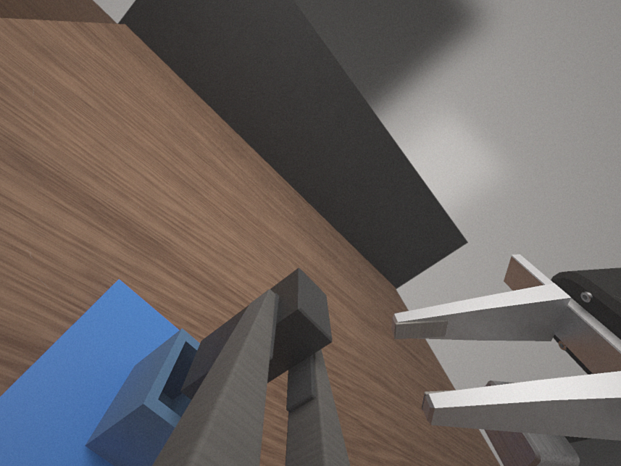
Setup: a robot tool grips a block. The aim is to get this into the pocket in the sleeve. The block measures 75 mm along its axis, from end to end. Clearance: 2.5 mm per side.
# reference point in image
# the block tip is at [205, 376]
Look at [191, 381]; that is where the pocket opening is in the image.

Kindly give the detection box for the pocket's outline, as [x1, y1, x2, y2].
[157, 340, 218, 431]

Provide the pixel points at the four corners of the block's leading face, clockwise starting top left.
[200, 343], [226, 364], [211, 415], [181, 391]

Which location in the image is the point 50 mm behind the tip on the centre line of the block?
[274, 328]

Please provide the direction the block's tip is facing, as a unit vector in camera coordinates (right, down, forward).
[-0.74, 0.62, 0.27]

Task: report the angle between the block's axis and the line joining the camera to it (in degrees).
47.2°

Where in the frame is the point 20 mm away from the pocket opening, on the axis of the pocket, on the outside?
[217, 364]

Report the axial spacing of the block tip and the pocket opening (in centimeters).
0.94 cm

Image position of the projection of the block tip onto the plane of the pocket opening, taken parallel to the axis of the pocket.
[194, 384]

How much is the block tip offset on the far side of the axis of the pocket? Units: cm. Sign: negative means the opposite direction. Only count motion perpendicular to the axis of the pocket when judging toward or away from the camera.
0.05

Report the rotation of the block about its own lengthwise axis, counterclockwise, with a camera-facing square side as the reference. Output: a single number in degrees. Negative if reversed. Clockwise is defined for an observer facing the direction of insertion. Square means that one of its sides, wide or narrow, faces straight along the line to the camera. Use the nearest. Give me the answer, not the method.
30.8

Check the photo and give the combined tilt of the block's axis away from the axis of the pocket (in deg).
0.0°
